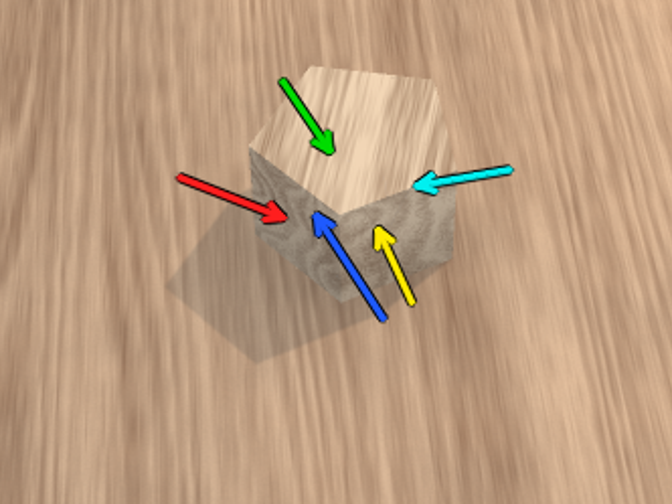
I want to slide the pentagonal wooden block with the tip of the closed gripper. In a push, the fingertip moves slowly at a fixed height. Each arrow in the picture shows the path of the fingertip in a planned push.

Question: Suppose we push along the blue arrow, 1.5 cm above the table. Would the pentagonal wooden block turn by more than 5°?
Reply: Yes.
